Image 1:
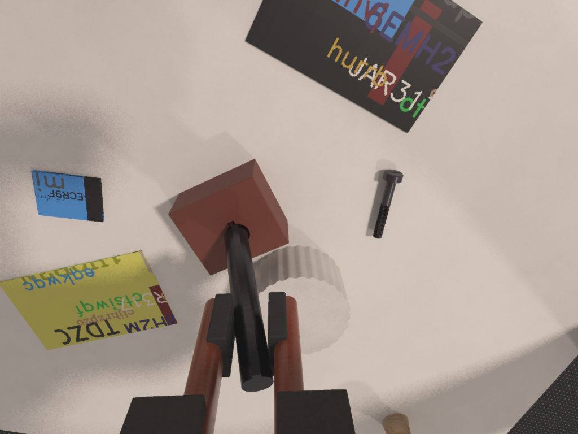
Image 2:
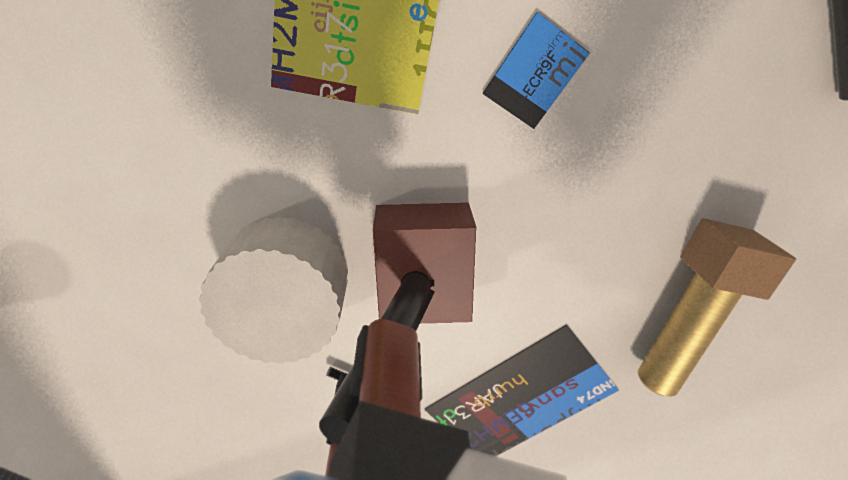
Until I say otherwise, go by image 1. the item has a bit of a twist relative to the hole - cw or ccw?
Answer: cw
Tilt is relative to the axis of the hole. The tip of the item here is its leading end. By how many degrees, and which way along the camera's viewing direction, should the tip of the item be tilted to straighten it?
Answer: 13.8° away from the camera
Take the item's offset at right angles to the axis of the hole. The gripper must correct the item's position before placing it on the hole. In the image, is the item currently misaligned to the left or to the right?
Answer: To the left
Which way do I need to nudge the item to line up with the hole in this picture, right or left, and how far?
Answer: Right, 0.8 mm
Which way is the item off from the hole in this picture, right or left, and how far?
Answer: Left, 0.8 mm
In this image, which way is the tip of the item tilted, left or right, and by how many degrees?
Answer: Left, 12.8 degrees
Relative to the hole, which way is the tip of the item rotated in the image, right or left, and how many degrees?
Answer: Left, 12.8 degrees
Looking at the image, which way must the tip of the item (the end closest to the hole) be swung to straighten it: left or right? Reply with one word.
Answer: right
